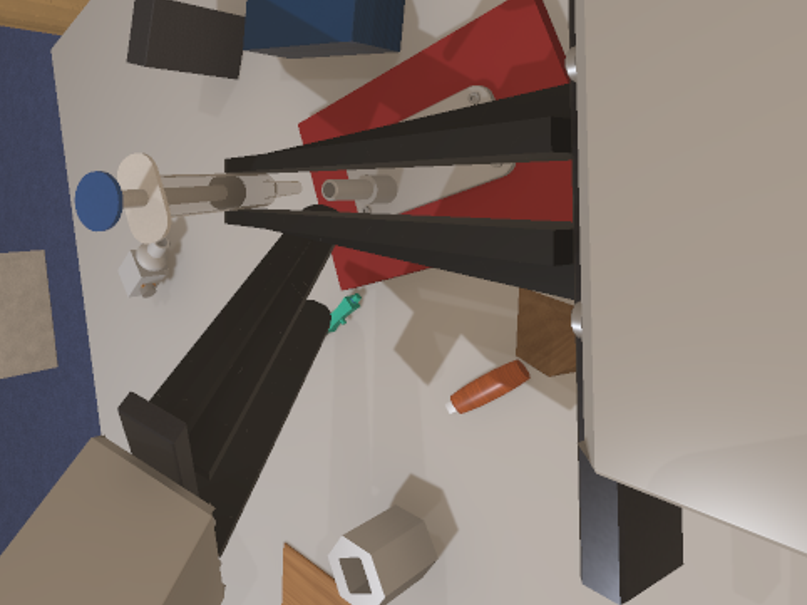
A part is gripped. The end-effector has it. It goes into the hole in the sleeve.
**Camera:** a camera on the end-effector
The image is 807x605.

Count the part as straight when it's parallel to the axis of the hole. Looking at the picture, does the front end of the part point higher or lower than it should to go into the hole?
higher

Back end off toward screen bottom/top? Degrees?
Toward screen bottom, 1.5°

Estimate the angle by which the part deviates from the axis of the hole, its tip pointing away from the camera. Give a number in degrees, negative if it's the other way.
18.8

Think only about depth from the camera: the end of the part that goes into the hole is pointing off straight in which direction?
Away from the camera

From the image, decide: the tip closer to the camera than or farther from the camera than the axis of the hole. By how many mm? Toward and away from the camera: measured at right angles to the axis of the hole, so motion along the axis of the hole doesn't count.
Closer, 10 mm

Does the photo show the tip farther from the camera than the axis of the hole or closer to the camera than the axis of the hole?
Closer

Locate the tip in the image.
(296, 187)

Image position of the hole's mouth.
(329, 190)

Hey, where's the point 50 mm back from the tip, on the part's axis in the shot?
(220, 192)

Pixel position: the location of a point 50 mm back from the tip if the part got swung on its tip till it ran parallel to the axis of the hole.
(180, 188)

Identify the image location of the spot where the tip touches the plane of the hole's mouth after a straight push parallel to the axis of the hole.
(348, 186)

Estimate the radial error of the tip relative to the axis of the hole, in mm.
10 mm
